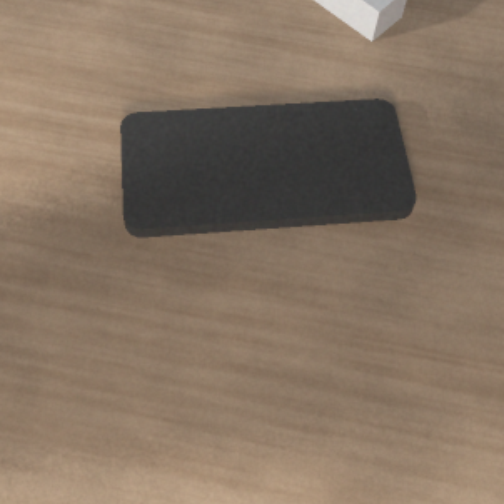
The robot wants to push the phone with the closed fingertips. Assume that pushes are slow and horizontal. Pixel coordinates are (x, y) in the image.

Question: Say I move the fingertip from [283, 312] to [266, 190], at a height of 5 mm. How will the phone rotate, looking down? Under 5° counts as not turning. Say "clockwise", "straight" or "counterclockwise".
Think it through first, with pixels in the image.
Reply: In the image, it goes mostly up.
The center of mass is at [265, 164].
The push's line passes through the center of mass.
Pushing up, through the center of mass, slides it with almost no turn.
Answer: straight
